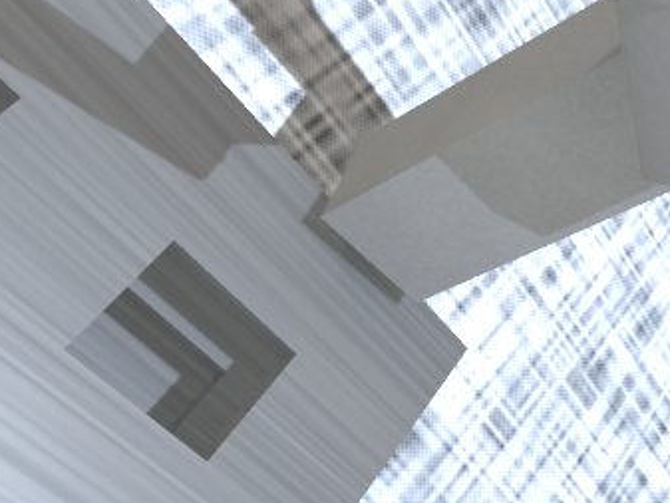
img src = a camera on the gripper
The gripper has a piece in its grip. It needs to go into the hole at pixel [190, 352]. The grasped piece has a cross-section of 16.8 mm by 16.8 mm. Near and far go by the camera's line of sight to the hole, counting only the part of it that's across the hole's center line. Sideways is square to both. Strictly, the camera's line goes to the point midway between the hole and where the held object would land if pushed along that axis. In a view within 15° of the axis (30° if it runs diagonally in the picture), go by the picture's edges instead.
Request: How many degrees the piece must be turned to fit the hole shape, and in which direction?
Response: 7° clockwise
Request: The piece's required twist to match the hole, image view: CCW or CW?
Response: CW
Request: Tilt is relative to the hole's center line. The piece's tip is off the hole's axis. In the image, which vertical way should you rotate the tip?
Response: Up
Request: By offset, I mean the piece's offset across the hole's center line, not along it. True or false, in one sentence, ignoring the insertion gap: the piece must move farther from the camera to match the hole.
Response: False, it must not move farther from the camera.
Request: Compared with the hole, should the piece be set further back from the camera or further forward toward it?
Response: Further forward
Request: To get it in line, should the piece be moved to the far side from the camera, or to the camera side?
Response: To the camera side, 33 mm.
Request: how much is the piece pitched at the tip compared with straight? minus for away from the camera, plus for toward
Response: +9°
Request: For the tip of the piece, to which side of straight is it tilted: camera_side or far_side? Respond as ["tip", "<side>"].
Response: ["tip", "camera_side"]
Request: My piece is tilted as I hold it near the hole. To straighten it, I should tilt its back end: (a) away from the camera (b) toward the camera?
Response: b
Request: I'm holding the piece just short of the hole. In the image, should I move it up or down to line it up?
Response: down
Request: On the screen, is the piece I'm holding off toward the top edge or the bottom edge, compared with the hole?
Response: top
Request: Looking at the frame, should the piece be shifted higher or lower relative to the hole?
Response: Lower
